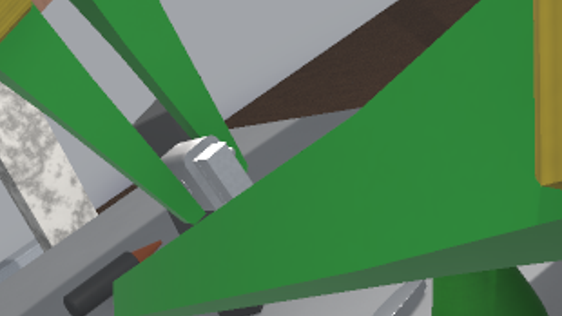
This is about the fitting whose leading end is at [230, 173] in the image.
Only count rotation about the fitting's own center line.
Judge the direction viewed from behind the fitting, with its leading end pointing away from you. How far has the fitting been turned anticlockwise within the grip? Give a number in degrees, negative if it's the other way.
5
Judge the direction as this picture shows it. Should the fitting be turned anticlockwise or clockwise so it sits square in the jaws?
Anticlockwise
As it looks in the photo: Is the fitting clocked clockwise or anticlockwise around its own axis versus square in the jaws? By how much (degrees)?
5° clockwise
